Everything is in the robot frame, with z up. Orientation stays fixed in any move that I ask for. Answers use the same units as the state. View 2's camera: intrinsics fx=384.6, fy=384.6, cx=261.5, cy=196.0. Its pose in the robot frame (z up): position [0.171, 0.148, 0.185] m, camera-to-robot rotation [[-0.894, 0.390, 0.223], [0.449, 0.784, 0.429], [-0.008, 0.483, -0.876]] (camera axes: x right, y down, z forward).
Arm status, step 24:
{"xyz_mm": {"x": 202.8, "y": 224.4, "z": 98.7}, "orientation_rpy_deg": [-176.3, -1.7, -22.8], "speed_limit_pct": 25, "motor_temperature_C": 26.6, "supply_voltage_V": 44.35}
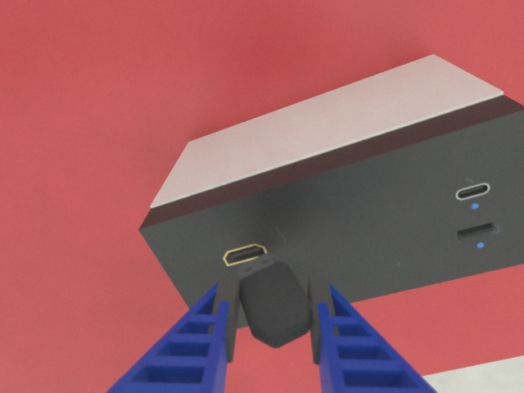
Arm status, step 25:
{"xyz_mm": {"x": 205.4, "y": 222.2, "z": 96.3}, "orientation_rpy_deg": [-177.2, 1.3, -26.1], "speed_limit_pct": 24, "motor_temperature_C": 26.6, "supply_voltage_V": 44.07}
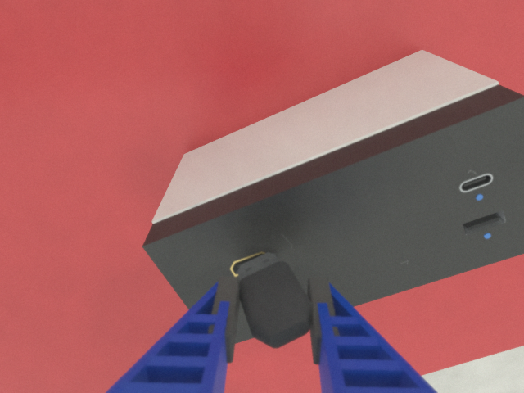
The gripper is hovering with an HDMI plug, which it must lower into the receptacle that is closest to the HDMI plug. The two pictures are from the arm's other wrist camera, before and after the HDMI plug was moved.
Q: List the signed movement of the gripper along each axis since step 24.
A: {"x": 2.6, "y": -2.2, "z": -2.4}
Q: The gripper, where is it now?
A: {"x": 205.4, "y": 222.2, "z": 96.3}
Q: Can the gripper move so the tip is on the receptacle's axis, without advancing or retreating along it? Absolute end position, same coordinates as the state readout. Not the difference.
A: {"x": 207.9, "y": 223.1, "z": 96.3}
